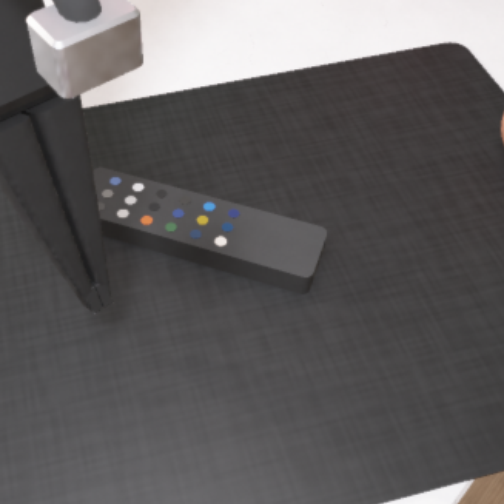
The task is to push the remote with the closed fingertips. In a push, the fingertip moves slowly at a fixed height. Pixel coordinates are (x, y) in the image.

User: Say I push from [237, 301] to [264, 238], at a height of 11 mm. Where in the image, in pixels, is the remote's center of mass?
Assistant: [196, 227]

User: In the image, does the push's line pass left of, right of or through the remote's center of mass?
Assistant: Right of it

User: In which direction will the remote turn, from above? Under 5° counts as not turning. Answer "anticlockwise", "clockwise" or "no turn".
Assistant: anticlockwise
